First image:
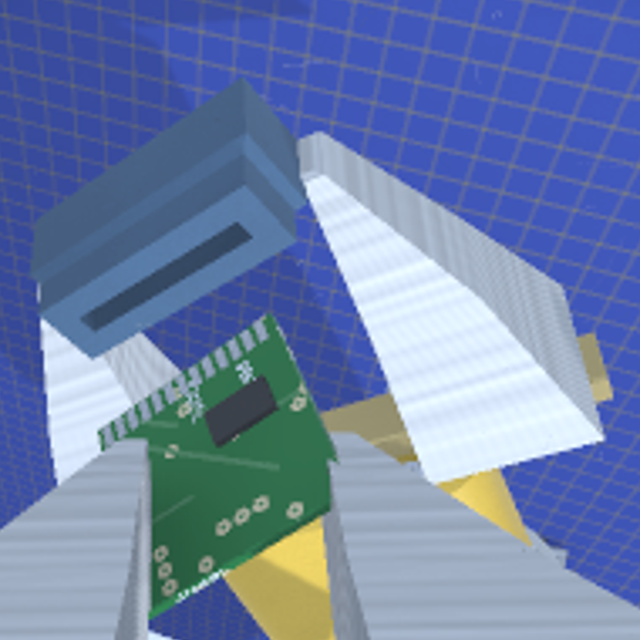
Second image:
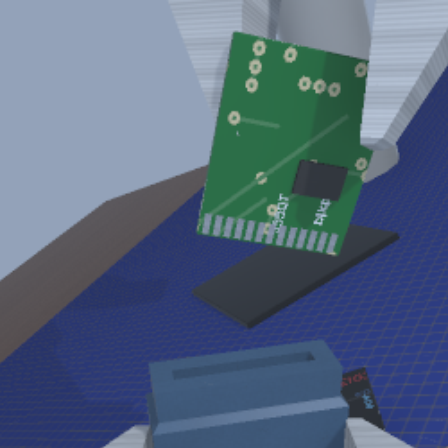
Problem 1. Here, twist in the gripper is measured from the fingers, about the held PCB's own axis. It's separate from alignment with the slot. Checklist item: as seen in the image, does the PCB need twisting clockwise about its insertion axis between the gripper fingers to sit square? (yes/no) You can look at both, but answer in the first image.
Yes
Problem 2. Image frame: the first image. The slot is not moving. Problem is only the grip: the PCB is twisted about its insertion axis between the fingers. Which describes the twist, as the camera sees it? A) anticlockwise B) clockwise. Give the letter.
A
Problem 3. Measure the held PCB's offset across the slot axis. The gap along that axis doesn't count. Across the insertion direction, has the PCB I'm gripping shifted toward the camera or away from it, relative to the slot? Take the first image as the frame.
It has shifted toward the camera.
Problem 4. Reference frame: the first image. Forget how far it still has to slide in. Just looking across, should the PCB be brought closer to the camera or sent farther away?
farther away
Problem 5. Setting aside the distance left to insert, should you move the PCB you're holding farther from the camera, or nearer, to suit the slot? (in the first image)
Farther
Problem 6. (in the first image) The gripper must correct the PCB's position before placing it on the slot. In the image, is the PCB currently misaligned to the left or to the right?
To the right
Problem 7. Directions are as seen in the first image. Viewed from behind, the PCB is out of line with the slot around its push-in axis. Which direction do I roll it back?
Counterclockwise
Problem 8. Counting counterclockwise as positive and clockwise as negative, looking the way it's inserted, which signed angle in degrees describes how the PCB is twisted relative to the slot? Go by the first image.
-4°
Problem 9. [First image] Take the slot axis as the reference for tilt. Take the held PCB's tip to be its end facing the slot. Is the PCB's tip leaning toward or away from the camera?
It's leaning away from the camera.
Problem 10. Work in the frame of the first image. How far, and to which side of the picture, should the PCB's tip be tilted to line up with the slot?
13° to the right
